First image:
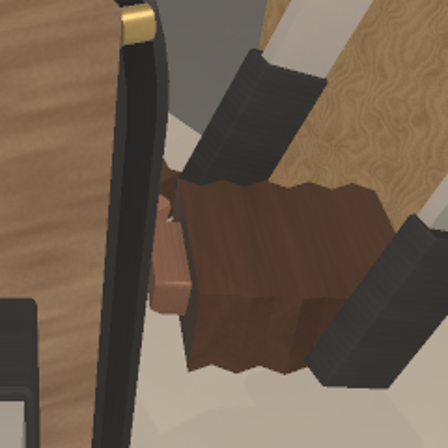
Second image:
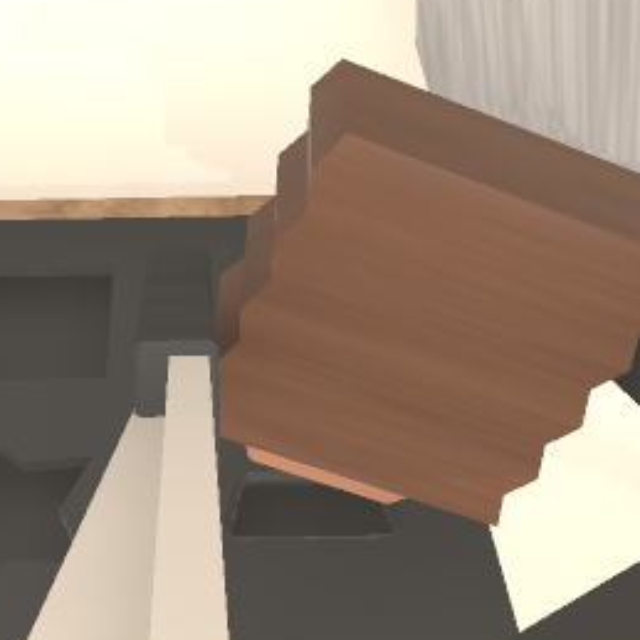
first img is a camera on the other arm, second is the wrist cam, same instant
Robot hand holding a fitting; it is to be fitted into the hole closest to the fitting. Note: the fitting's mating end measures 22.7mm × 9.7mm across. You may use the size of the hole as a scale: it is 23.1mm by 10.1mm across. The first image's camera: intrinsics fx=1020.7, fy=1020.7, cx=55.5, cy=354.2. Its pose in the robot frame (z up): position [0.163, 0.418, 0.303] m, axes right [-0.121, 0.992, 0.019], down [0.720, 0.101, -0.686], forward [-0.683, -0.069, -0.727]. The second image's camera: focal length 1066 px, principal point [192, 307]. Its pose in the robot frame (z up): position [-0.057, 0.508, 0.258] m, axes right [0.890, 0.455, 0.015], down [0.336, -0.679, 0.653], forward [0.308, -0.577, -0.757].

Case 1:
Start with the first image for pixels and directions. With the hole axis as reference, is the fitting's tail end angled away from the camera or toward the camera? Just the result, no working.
Toward
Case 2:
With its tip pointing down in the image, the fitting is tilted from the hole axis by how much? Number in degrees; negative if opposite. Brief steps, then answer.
Tip at [149, 269]
30 mm back along its center line: [296, 273]
If it were straight, that would be at [279, 237]
The difference has a component of 38.5 px down in the image
At about 4.84 px/mm, that's 38.5 / 4.84 = 8.0 mm
Its tail end leans asin(8.0 / 30) = 15° that way, so its tip points up in the image
Answer: -15
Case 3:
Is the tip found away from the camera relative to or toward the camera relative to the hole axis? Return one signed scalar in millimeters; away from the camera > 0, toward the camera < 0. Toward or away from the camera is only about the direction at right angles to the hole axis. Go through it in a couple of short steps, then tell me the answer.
The first image: tip at [149, 269], hole at [89, 294]
The second image: tip at [319, 458], hole at [310, 503]
Let g be the gap along the axis, d the offset away from the first image's camera, and s the offset downward in the first image
s ≈ -1.9 mm
In the first image it looks 13.0 mm out along the axis: 0.95 g - 0.3 d = 13.0
In the second image it looks 0.7 mm across the axis (right is positive): -0.81 d + 0.58 s = 0.7
Solving: g = 13.0 mm, d = -2.2 mm
Answer: -2.2
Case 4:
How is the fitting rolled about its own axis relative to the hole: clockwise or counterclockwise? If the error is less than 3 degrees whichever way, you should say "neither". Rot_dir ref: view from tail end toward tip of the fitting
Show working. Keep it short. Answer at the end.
Across its tip, its midline runs from [147, 286] to [151, 251]
Matched to the hole, that would run from [147, 285] to [151, 253]
So it's rolled about 6° clockwise
Answer: Clockwise
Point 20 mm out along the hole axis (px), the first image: [178, 271]
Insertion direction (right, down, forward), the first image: [-0.93, 0.25, -0.26]
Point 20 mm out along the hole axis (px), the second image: [319, 405]
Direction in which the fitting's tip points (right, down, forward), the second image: [-0.34, 0.73, 0.60]
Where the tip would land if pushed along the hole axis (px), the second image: [313, 519]
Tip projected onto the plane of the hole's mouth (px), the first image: [90, 284]
